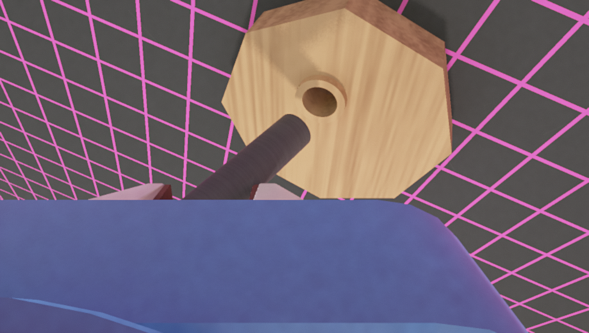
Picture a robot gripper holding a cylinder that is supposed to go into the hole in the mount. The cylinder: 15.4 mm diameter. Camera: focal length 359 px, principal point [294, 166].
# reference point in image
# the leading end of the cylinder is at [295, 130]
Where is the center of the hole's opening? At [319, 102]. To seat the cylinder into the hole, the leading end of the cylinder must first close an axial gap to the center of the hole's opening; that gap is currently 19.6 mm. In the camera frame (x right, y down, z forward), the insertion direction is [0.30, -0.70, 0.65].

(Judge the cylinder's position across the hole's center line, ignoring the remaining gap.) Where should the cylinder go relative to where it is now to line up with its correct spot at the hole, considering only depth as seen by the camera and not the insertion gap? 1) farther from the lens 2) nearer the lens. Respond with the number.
2
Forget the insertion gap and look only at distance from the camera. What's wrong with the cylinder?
Too far from the camera.
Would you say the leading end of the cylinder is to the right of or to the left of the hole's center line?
left
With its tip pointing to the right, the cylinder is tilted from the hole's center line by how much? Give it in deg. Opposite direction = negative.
+18
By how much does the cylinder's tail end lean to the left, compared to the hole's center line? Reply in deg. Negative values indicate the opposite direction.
+18
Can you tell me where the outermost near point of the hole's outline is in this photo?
[325, 89]
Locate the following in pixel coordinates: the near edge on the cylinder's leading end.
[300, 118]
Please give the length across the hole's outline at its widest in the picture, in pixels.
36
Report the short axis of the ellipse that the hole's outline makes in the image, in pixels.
29
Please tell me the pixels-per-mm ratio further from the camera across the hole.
1.8
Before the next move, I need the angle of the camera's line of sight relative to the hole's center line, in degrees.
39
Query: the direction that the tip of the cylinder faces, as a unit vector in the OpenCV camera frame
[0.59, -0.58, 0.56]
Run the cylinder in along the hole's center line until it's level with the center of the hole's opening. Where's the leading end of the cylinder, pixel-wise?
[308, 102]
